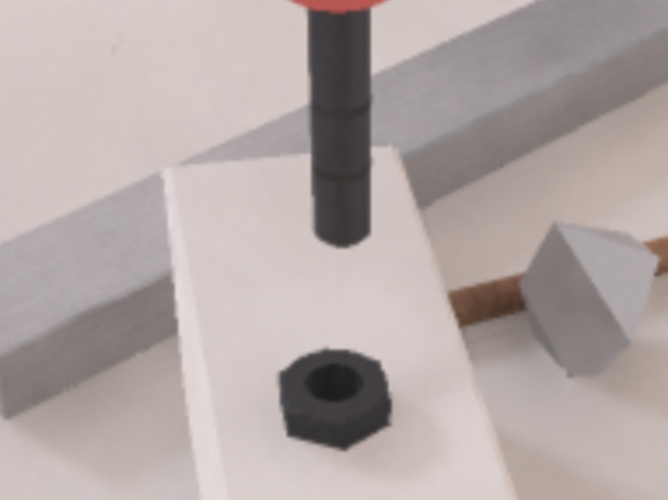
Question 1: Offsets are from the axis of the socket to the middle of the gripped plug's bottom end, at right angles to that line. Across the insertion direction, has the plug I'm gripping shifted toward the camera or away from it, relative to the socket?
It has shifted toward the camera.

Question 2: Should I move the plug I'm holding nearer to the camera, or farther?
I should move it farther.

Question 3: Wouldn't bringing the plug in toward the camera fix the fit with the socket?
No

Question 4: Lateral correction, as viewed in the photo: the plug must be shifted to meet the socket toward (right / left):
Left

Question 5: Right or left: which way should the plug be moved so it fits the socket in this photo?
left

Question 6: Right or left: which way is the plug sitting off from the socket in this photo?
right
